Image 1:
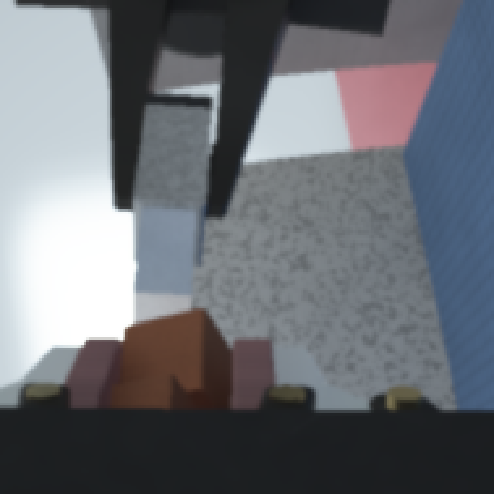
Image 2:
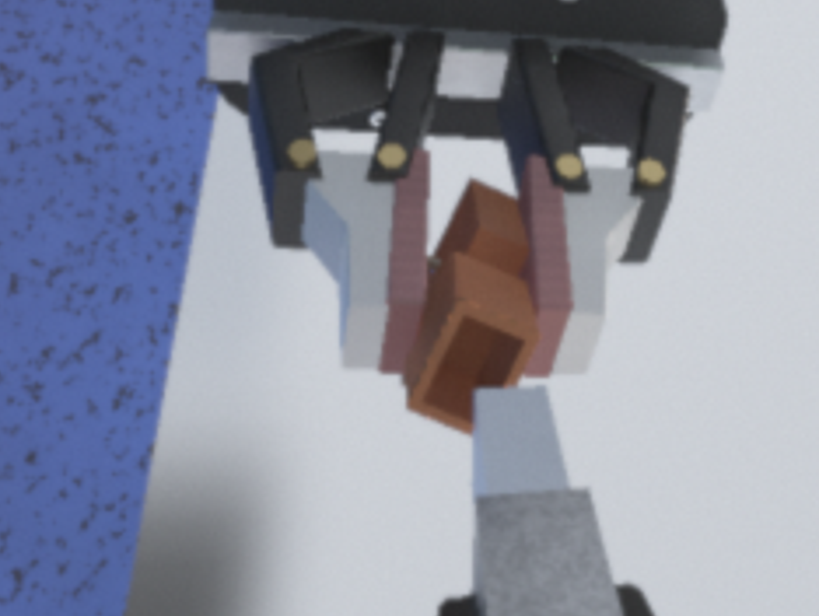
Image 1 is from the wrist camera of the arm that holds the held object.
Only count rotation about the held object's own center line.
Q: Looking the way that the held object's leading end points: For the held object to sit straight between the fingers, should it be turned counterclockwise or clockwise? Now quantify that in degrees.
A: Clockwise, 21°
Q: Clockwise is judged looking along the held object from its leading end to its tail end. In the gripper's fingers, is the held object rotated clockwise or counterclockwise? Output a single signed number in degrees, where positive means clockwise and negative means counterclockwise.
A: 21
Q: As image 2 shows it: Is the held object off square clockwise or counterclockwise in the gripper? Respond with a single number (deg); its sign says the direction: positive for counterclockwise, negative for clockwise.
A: -21
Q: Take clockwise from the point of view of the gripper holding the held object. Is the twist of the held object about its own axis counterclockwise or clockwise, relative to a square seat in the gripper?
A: Counterclockwise
